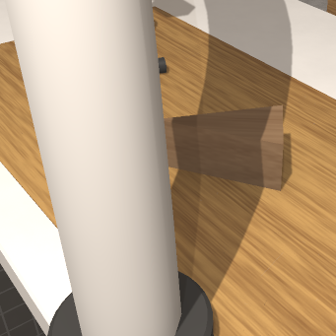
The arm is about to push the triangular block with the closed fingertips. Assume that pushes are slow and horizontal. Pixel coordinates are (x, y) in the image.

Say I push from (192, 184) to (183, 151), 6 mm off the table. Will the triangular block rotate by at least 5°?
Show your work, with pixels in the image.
In the image, it goes mostly up.
The center of mass is at (240, 145). Projected to the push's height, it's at (240, 161).
The push's line passes left of the center of mass.
Pushing up, left of the center of mass, turns it clockwise.
Answer: Yes.
